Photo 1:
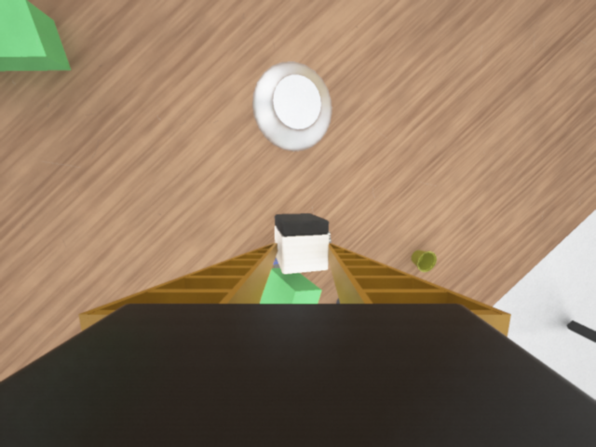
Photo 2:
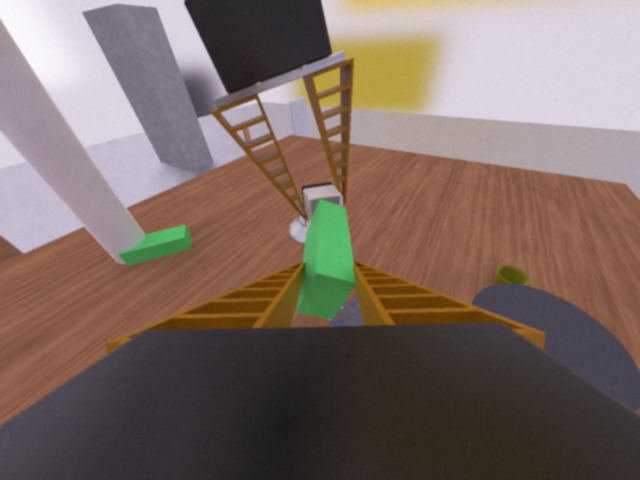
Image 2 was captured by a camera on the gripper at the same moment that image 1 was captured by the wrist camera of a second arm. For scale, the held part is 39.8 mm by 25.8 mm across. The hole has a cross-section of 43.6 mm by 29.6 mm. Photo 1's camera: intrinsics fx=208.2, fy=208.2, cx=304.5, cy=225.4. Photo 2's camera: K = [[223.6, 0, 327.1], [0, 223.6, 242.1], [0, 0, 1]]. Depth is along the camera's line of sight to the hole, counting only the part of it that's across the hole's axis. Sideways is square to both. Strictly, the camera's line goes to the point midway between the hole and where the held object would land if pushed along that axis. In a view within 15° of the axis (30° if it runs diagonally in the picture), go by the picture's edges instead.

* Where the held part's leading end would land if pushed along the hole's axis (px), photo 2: (321, 214)
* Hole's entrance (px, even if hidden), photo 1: (299, 260)
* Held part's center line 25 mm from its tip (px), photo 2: (325, 235)
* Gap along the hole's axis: 13 mm

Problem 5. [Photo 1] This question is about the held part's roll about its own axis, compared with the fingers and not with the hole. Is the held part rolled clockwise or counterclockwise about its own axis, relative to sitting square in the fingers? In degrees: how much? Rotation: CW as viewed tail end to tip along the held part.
Clockwise, 22°
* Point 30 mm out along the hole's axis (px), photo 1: (299, 294)
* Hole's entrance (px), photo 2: (326, 218)
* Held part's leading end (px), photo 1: (294, 278)

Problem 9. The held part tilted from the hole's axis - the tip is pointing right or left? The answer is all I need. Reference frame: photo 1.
Right
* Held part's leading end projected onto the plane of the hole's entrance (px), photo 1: (294, 263)
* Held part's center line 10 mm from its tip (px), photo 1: (291, 289)
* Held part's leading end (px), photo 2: (325, 220)

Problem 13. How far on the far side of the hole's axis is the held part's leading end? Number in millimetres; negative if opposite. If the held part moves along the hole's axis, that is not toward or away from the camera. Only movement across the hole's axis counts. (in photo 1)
-6

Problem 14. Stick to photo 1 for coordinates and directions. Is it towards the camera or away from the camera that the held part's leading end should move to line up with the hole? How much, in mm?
Away, 6 mm
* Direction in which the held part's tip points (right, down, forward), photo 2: [-0.01, -0.61, 0.80]

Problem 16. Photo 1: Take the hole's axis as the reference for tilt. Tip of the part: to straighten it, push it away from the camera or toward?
Toward

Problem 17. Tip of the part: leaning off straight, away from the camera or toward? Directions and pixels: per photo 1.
Away

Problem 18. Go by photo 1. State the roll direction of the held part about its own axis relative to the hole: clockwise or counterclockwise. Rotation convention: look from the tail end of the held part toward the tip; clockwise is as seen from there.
Clockwise

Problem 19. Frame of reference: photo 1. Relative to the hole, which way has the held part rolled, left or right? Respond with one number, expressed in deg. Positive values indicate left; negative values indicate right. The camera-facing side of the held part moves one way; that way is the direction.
-22
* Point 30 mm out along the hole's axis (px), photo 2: (335, 233)
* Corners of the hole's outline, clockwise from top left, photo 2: (310, 201), (340, 196), (340, 233), (314, 238)
